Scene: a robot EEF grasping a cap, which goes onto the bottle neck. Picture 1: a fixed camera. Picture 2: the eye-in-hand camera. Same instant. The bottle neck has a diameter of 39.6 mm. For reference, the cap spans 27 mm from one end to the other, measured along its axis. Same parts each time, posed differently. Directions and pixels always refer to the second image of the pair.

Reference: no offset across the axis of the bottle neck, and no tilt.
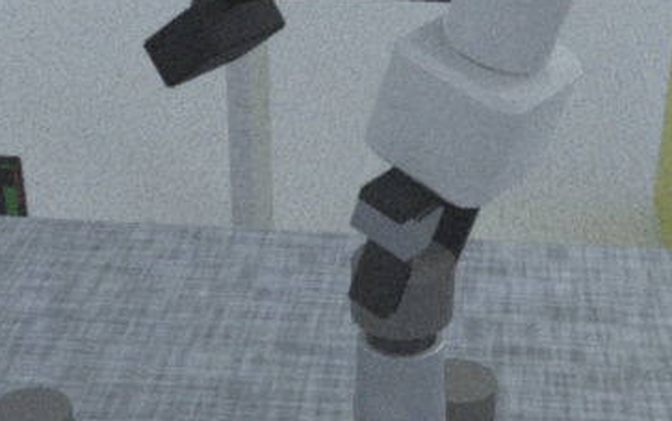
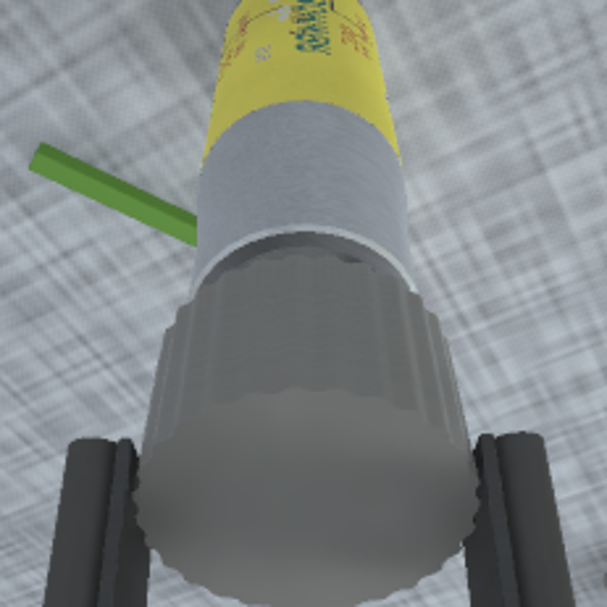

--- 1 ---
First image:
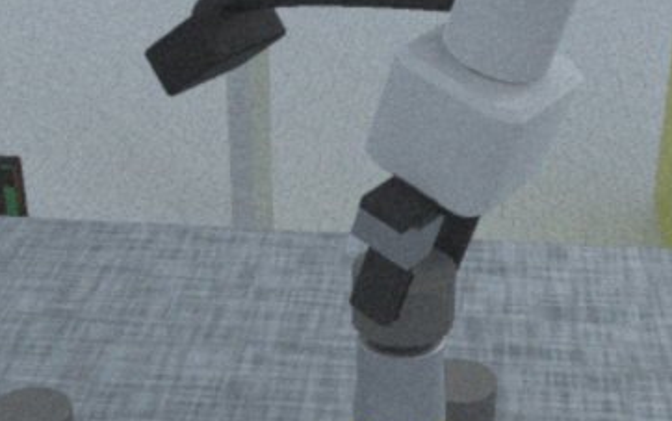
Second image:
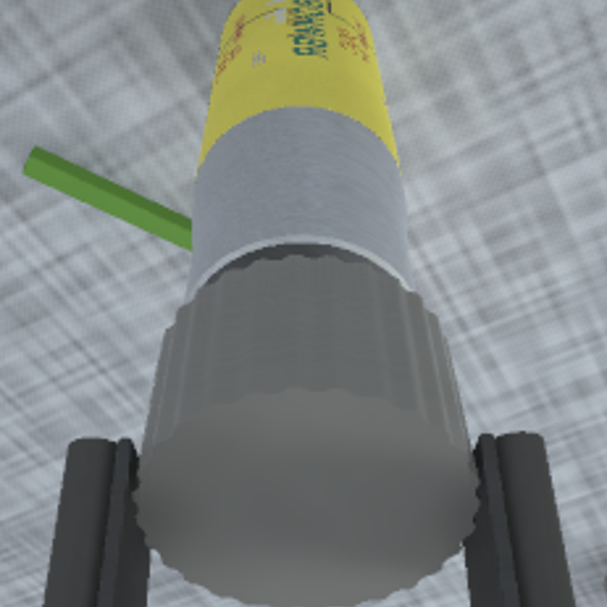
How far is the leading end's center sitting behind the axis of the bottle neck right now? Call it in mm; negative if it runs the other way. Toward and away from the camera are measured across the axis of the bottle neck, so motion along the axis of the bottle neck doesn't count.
0.5

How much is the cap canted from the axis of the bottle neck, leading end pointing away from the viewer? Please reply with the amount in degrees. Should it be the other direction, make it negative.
0

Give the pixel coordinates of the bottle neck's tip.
x=301, y=337

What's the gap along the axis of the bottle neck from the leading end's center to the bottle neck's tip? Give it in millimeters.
8.0 mm
